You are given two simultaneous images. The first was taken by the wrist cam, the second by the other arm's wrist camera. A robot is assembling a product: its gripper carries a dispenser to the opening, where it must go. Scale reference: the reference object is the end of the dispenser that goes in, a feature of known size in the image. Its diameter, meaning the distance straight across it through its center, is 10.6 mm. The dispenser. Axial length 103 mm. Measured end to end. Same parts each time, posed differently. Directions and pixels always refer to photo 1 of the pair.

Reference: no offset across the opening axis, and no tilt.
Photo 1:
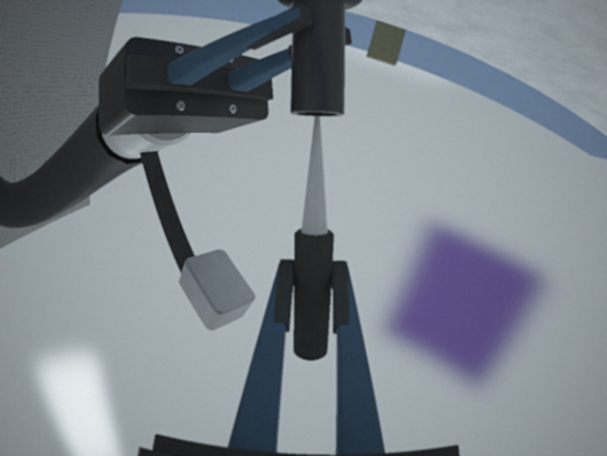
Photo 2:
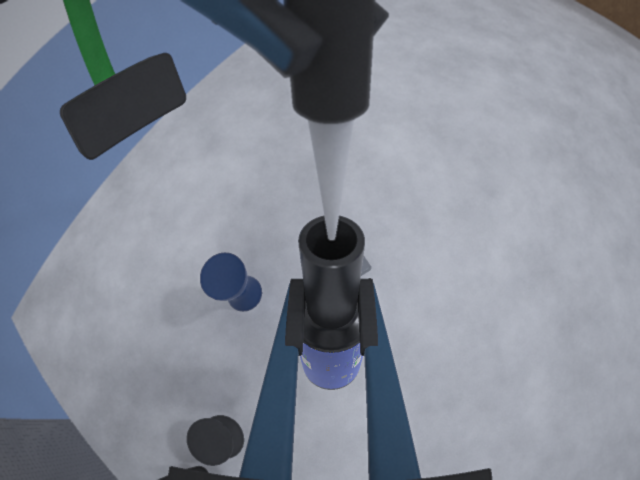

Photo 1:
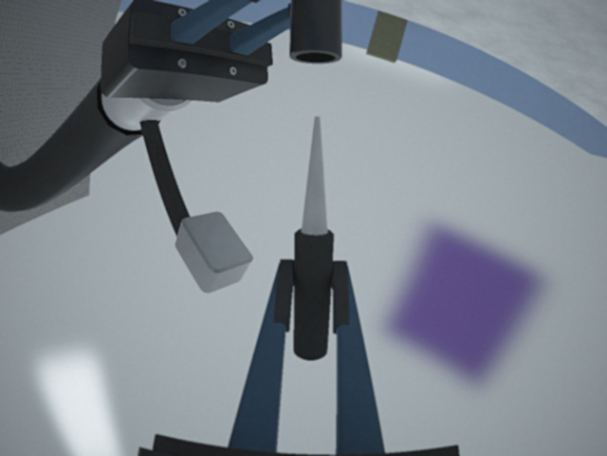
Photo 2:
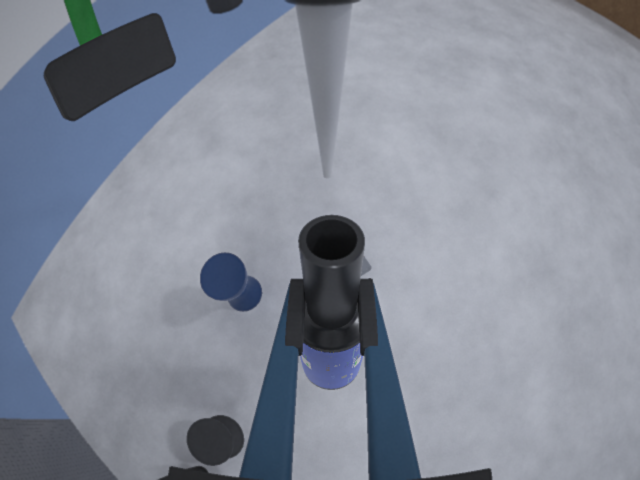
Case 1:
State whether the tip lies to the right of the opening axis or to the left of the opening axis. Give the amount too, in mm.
right, 1.0 mm
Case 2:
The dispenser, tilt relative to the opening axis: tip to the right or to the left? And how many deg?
0°
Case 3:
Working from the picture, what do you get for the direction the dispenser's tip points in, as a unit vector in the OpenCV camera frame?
[0.02, -0.97, -0.25]

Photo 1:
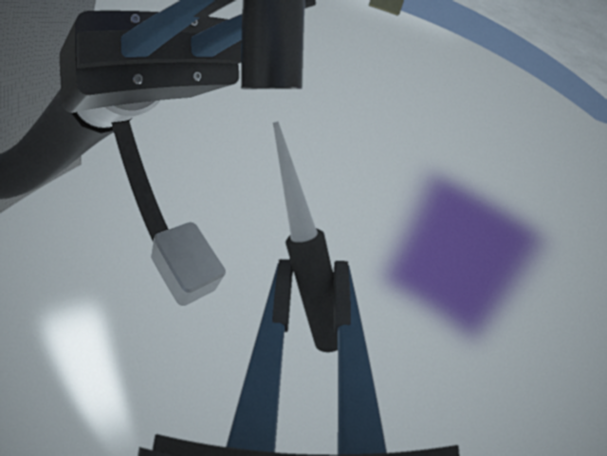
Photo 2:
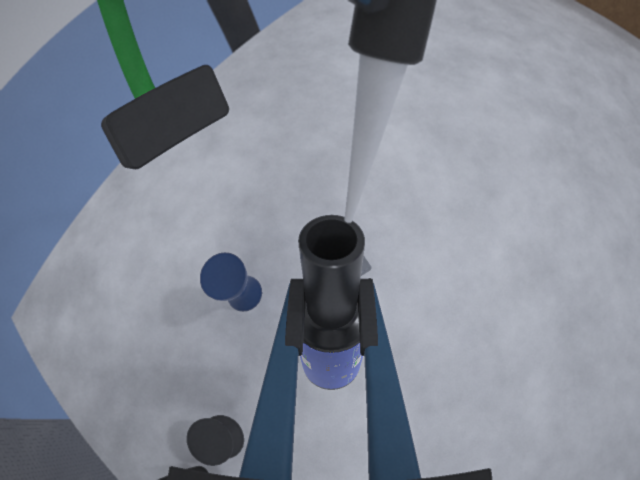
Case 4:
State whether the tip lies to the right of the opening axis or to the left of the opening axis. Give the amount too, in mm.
right, 1.5 mm
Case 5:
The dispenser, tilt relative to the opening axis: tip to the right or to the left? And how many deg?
left, 14°
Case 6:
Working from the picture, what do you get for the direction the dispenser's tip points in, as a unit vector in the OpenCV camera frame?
[-0.23, -0.90, -0.38]

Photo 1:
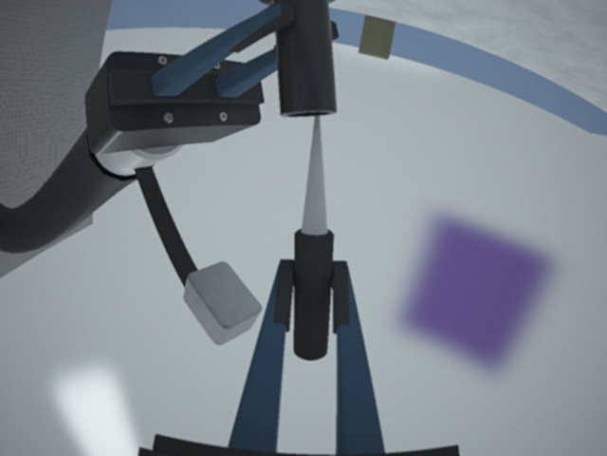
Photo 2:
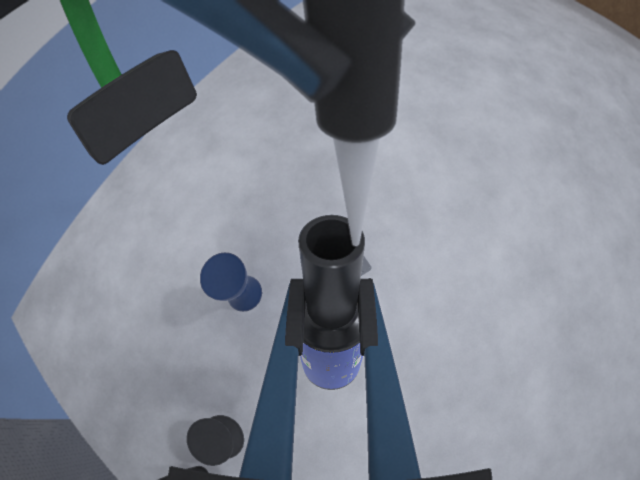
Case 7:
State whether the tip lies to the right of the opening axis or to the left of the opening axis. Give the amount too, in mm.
right, 3.1 mm
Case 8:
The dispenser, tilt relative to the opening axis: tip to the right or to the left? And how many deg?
right, 5°
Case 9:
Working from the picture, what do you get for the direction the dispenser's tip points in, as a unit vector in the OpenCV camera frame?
[0.02, -0.97, -0.25]

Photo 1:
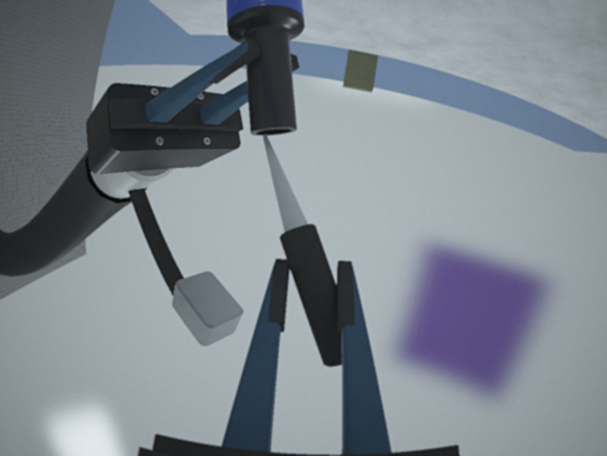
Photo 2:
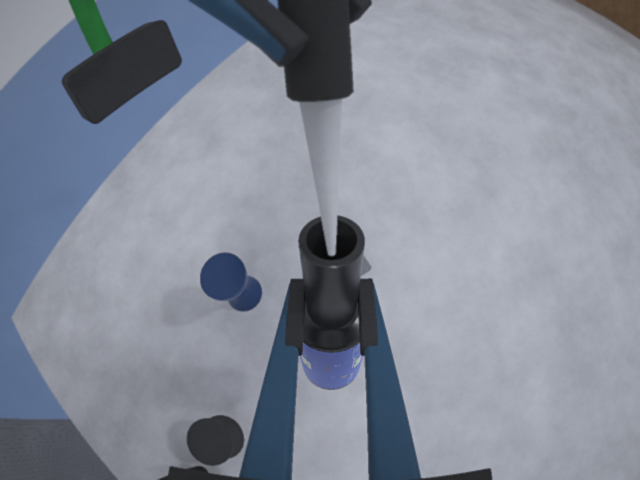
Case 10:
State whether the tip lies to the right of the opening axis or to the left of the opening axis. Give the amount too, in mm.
left, 4.2 mm
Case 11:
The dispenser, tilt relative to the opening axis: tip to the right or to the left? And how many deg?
left, 13°
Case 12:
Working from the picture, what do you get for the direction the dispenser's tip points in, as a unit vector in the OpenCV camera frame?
[-0.33, -0.94, 0.13]

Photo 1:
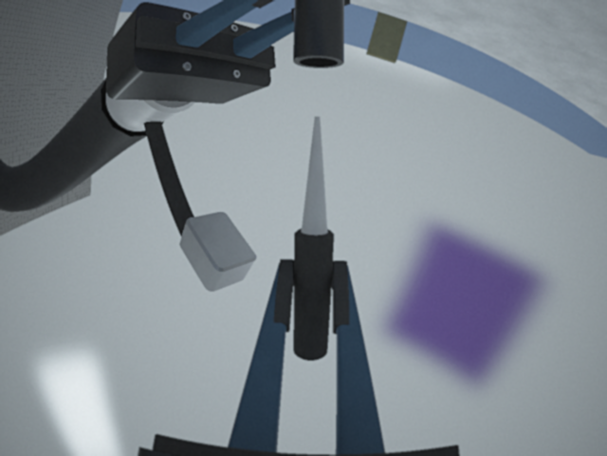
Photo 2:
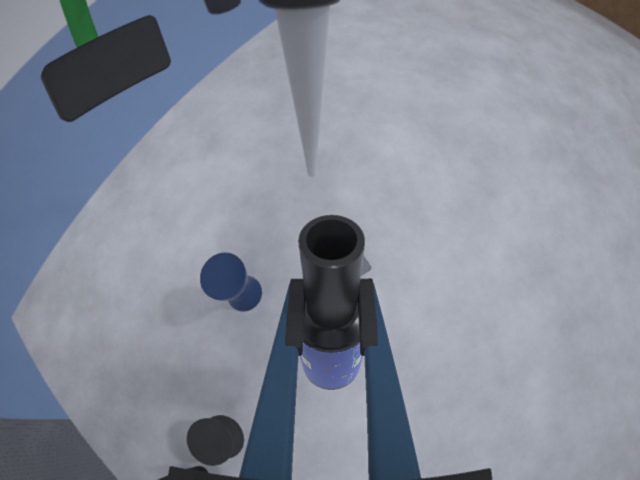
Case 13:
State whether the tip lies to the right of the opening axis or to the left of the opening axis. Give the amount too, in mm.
left, 0.1 mm
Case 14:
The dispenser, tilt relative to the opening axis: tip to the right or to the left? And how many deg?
0°
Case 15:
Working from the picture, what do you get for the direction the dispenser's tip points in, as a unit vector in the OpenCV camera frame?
[0.02, -0.97, -0.25]
